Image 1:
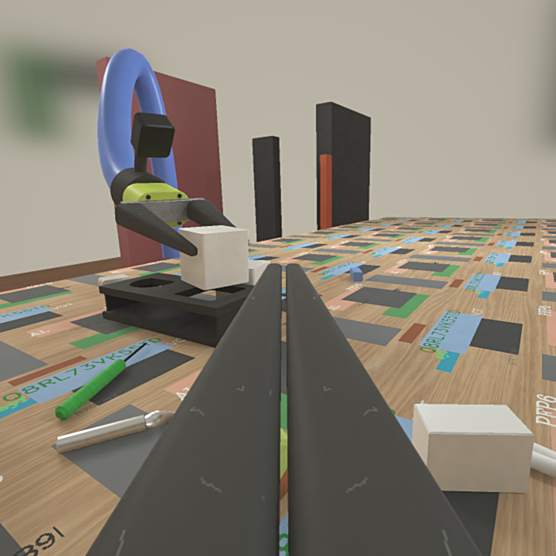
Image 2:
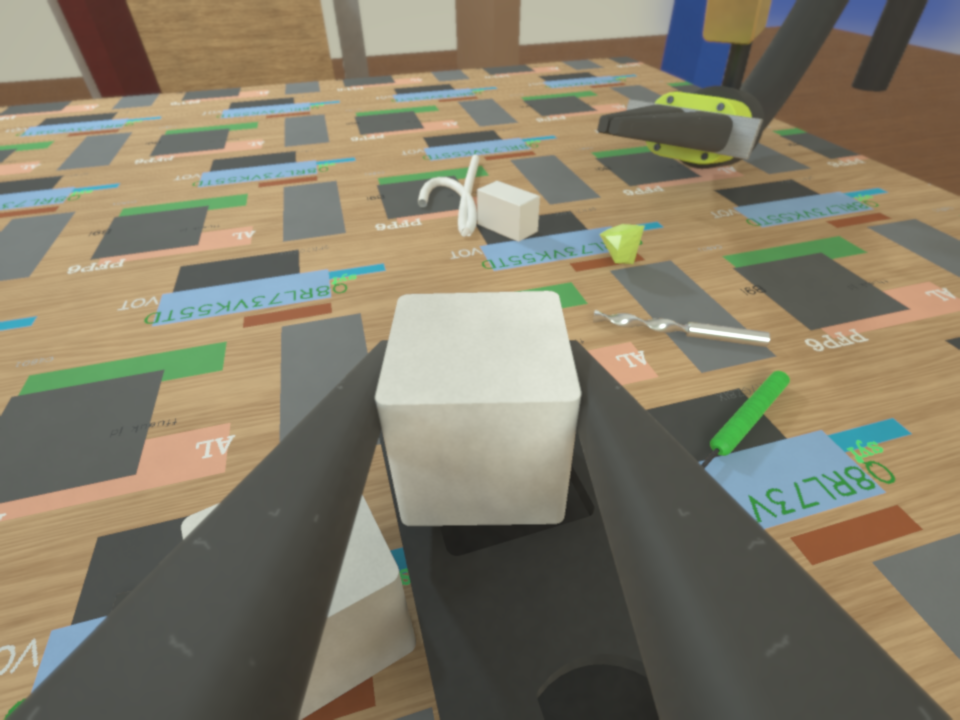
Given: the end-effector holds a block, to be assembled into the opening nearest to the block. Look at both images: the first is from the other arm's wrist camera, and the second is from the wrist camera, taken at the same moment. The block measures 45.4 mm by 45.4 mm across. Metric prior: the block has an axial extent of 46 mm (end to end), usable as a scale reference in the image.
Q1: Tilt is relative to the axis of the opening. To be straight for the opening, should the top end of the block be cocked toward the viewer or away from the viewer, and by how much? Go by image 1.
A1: Away from the viewer, 2°
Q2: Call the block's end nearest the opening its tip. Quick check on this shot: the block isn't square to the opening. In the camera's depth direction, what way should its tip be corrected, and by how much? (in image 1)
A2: Toward the camera, 2°
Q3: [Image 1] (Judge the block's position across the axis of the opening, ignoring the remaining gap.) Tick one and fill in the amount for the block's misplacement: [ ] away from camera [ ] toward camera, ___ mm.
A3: Away from camera, 4.0 mm
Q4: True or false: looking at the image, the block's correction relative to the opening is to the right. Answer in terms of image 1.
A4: False
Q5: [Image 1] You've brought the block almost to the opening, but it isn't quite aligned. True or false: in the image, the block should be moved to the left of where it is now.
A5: True
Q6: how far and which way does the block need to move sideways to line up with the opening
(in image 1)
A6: 4.3 mm left
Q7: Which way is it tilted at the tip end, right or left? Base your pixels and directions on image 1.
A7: left
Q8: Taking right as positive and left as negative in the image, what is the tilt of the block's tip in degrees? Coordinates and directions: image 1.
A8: -2°
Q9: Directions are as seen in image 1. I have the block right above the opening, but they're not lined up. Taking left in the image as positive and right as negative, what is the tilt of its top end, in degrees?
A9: -2°
